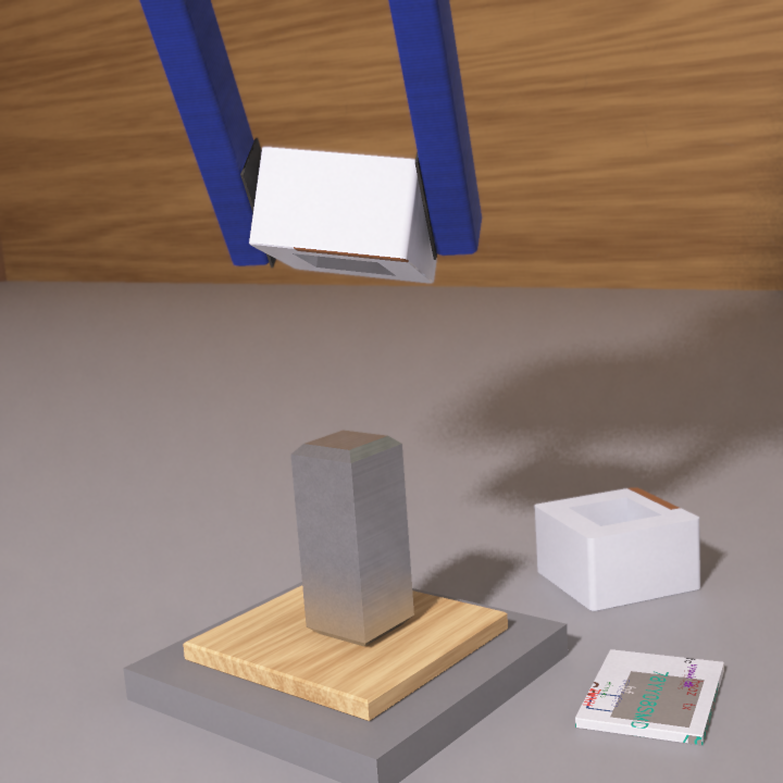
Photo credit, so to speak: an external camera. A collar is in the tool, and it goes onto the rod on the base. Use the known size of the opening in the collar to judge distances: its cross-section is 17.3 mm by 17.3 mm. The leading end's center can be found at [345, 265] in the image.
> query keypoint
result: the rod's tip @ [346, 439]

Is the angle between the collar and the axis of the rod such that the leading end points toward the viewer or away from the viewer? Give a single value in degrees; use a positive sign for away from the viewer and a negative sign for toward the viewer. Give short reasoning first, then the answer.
If it were straight, the collar would be seen about 85° from end-on
It's seen about 97° from end-on
Its back end leans 97 - 85 = 12° away from the viewer, so its leading end points toward the viewer
Answer: -12
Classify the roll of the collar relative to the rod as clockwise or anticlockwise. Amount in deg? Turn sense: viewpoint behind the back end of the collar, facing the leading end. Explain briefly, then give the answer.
Across its leading end, its midline runs from [272, 257] to [421, 273]
Matched to the rod, that would run from [289, 263] to [407, 266]
So it's rolled about 26° anticlockwise
Answer: anticlockwise, 26°
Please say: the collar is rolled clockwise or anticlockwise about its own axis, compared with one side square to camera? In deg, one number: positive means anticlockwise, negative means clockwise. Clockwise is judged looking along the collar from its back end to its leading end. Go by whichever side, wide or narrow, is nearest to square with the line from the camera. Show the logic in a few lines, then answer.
Across its leading end, its midline runs from [272, 257] to [421, 273]
Square to the camera, that would run from [268, 254] to [422, 275]
So it's rolled about 15° clockwise
Answer: -15
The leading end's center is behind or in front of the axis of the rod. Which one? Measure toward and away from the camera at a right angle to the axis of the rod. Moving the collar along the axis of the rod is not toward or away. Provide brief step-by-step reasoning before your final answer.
Leading end at [345, 265], rod at [346, 439]
Gap along the axis ≈ 36.5 mm
Pushed straight on, it lands at [359, 441]
Its miss has a component of 2.8 px toward the viewer
Scale that way ≈ 1.16 px/mm
Offset = 2.8 / 1.16 = 2.4 mm
Answer: in front
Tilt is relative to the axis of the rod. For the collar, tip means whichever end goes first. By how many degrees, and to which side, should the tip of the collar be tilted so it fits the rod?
12° to the right
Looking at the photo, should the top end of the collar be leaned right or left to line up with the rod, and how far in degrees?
Left, 12°
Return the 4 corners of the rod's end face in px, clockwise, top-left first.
[303, 443], [342, 430], [388, 435], [349, 450]
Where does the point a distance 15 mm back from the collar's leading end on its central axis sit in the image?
[355, 191]
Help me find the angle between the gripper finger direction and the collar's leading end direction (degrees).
49°
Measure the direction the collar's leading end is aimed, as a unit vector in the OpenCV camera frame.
[-0.13, 0.99, -0.02]
